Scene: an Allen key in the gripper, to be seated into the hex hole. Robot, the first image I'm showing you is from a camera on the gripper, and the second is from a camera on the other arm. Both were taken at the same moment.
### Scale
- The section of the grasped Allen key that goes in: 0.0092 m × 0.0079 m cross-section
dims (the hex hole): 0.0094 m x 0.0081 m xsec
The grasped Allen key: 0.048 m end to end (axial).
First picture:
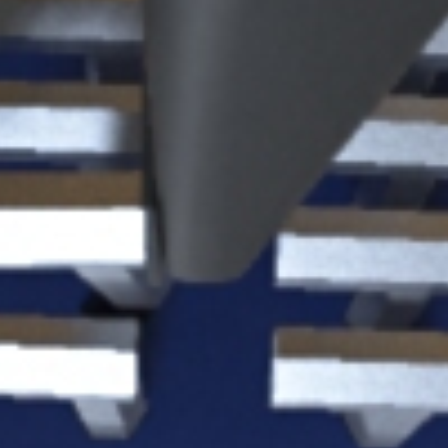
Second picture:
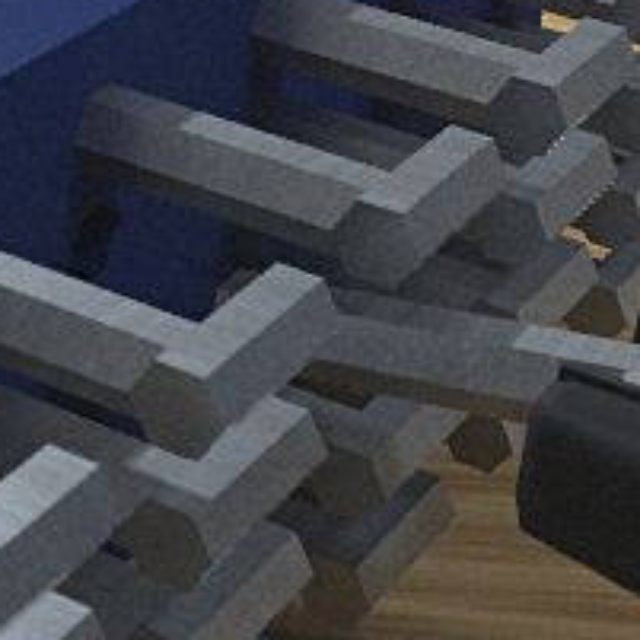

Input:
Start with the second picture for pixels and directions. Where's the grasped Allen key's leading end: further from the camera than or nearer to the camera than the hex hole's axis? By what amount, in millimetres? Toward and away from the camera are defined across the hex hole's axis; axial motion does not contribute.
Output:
3.1 mm nearer
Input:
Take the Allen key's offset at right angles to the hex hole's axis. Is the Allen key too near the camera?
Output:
Yes
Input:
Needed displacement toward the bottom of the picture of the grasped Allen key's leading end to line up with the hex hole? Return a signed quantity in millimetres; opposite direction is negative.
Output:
-2.0
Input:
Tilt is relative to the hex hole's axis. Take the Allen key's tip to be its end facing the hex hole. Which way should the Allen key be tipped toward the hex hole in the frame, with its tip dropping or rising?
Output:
rising
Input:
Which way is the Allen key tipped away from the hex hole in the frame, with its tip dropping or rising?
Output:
dropping
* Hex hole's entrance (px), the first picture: (116, 305)
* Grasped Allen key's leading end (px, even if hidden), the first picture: (139, 274)
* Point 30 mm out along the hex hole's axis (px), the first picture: (102, 246)
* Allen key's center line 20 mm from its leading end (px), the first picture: (122, 253)
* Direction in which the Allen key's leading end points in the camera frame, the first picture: [0.05, 0.15, 0.99]
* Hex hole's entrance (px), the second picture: (97, 246)
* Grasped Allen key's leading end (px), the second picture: (225, 313)
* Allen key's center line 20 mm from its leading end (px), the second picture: (413, 351)
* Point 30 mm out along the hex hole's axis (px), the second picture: (354, 338)
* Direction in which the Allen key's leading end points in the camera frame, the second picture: [-0.88, -0.18, 0.45]
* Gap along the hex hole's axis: 17.6 mm
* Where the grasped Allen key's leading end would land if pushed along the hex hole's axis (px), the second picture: (77, 260)
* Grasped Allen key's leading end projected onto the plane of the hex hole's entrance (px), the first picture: (144, 306)
